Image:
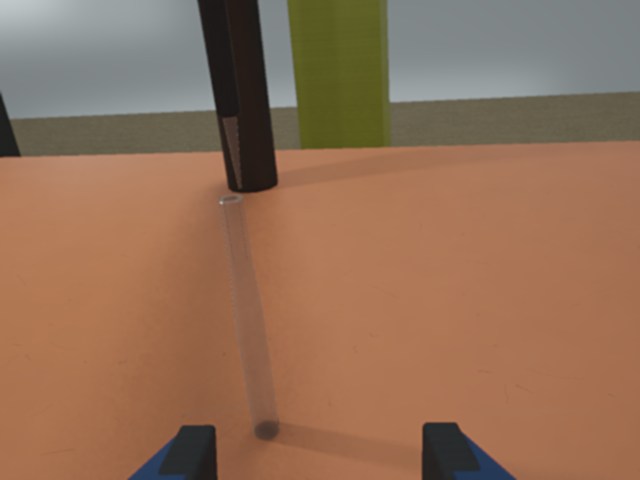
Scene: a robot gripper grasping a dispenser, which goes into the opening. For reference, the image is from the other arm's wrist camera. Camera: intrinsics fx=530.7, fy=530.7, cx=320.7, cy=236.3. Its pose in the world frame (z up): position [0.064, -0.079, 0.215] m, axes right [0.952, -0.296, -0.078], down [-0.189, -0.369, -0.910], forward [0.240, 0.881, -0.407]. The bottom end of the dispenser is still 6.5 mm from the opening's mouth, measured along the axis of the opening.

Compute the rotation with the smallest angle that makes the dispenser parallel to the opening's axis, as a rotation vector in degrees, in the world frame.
[0, 0, 0]
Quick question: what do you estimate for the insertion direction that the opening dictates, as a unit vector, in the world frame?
[0.00, 0.00, -1.00]
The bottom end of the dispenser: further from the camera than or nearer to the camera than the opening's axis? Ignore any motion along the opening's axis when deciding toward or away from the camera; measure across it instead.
Nearer
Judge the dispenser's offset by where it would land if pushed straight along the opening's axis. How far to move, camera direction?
7 mm away from the camera.
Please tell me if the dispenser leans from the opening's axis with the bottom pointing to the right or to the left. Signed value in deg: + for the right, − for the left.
0
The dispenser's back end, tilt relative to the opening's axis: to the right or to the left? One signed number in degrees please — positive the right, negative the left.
0
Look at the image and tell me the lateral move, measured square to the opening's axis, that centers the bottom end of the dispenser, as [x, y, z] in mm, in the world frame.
[-4.0, 7.6, 0.0]
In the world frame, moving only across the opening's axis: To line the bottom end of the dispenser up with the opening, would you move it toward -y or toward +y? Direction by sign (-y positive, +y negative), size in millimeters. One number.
-8
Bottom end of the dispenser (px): (240, 188)
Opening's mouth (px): (230, 198)
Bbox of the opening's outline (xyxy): [223, 195, 237, 200]
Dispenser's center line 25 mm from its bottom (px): (231, 131)
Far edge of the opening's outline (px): (230, 196)
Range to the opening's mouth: 24.3 cm
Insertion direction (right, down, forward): [0.08, 0.91, 0.41]
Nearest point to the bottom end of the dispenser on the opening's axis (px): (228, 184)
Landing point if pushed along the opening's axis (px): (242, 202)
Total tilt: 0°
